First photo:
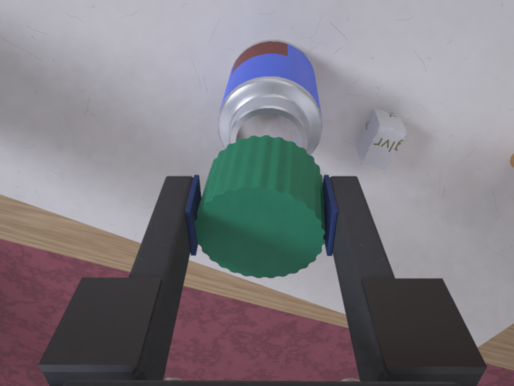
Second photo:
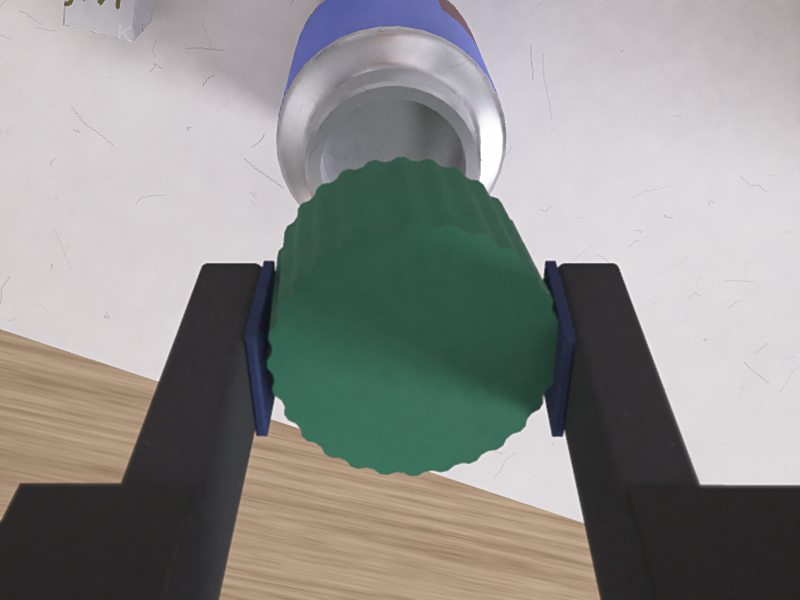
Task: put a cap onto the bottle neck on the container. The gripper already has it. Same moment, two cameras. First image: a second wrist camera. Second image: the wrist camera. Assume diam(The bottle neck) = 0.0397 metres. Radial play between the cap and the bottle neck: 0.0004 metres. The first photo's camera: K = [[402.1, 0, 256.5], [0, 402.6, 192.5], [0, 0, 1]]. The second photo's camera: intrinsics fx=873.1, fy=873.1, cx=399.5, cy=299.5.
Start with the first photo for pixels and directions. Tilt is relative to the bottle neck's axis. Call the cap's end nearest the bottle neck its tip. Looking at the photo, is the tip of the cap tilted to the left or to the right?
To the right.
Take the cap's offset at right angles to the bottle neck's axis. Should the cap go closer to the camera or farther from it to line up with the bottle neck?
Farther
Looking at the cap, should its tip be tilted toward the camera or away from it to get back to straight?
away
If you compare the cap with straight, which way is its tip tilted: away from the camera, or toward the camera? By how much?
Toward the camera, 3.5 degrees
